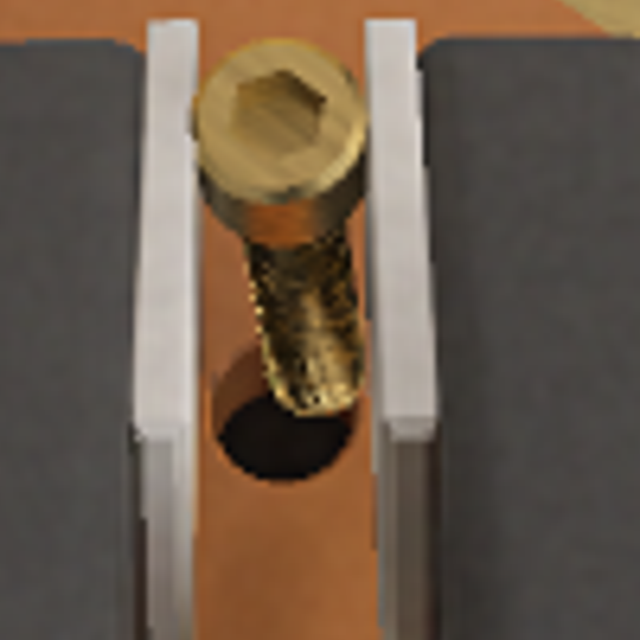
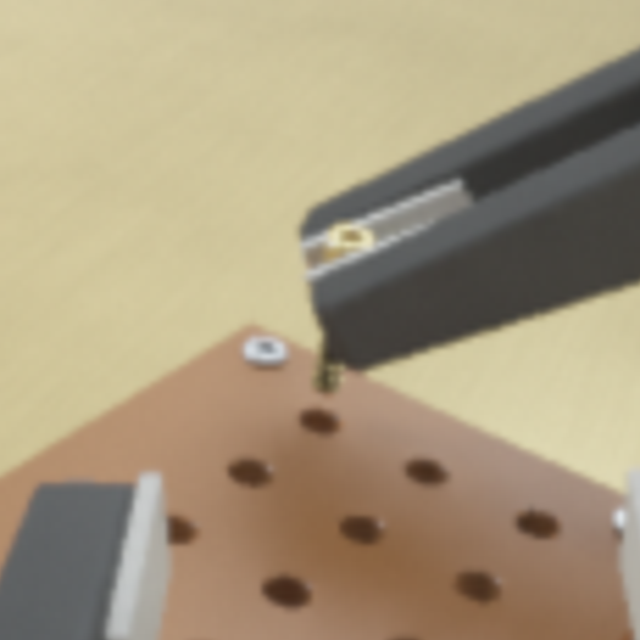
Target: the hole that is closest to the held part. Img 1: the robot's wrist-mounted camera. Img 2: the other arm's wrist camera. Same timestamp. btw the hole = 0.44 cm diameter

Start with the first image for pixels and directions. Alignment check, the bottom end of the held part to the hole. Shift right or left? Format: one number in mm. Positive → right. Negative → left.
-1.1
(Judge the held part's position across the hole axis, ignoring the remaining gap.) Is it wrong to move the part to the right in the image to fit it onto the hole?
Yes
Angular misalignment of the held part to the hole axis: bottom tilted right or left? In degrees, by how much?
Right, 3°
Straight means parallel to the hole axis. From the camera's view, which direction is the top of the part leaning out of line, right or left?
Left
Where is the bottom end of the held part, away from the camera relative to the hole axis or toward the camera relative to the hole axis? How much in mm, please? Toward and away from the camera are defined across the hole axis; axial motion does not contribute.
Toward, 0.1 mm
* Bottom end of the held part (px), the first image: (317, 370)
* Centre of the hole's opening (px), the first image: (282, 409)
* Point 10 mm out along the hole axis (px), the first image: (276, 280)
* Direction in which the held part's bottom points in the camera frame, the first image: [0.07, 0.59, 0.80]
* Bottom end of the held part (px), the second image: (325, 387)
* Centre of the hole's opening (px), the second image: (320, 421)
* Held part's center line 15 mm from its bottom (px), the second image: (348, 257)
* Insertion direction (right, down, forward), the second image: [-0.17, 0.89, 0.41]
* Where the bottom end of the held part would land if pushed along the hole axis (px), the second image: (320, 415)
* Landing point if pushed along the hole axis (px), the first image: (318, 411)
